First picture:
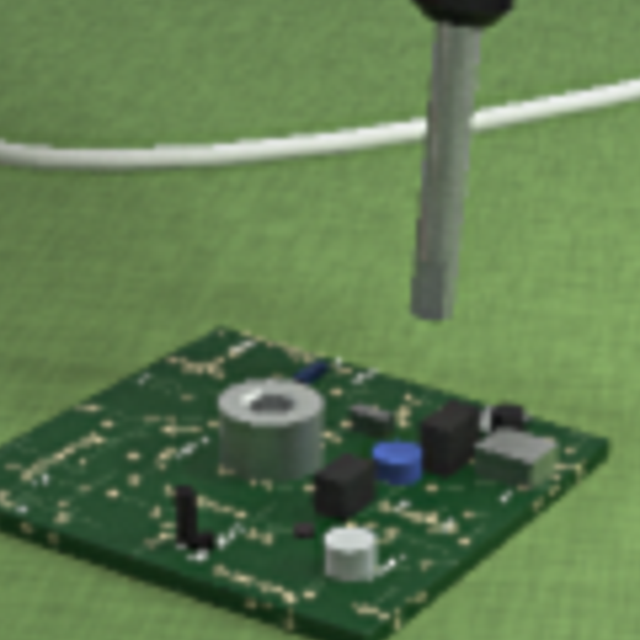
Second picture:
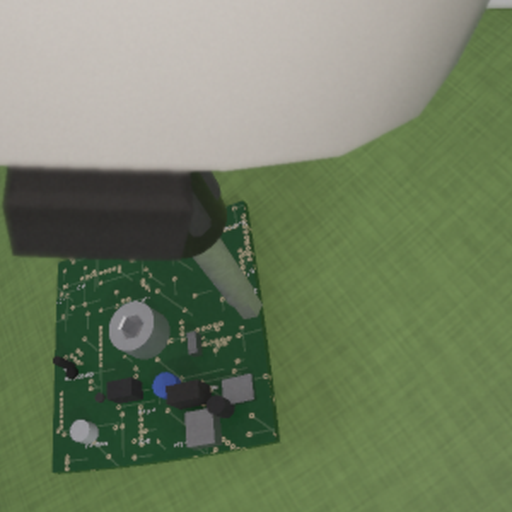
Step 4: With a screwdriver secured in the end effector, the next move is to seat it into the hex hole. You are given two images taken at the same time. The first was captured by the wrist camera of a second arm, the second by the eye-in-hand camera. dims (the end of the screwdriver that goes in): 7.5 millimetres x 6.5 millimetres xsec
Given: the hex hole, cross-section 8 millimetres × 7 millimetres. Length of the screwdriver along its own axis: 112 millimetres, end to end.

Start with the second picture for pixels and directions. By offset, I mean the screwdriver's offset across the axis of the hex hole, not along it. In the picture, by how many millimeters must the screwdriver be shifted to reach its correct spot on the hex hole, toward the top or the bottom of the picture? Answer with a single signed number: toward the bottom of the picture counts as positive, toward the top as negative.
+23.1 mm

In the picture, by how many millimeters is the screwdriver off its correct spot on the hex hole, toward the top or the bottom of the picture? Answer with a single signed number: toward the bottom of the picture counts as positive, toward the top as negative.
-23.1 mm

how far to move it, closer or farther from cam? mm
farther, 31.9 mm

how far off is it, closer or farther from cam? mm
closer, 31.9 mm

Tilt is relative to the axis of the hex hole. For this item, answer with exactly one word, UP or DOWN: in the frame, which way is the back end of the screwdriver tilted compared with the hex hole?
UP

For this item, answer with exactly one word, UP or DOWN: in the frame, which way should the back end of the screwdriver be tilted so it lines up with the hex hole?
DOWN

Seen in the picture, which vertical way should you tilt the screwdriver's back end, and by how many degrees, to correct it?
Down, 6°

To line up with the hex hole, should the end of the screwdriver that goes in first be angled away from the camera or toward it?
toward

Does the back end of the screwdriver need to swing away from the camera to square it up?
Yes
